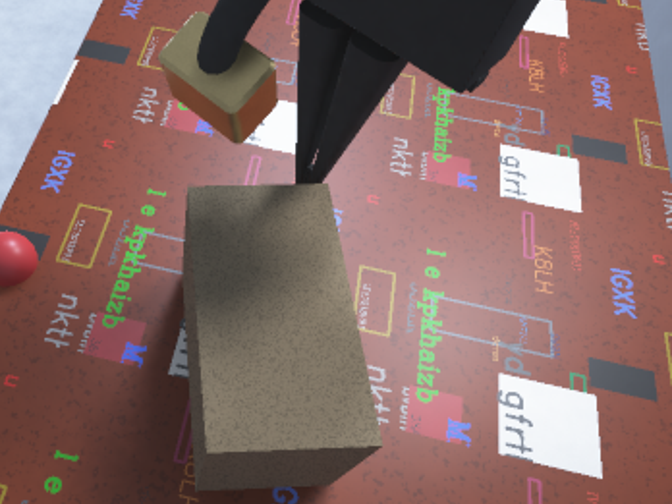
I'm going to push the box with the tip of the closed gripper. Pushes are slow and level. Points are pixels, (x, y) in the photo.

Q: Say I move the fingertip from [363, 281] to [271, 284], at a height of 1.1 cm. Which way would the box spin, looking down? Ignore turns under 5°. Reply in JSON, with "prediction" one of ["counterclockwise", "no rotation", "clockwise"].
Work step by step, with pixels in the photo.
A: In the photo, it goes mostly left.
The center of mass is at [260, 340]. Projected to the push's height, it's at [252, 362].
The push's line passes above the center of mass.
Pushing left, above the center of mass, turns it counterclockwise.
Answer: {"prediction": "counterclockwise"}
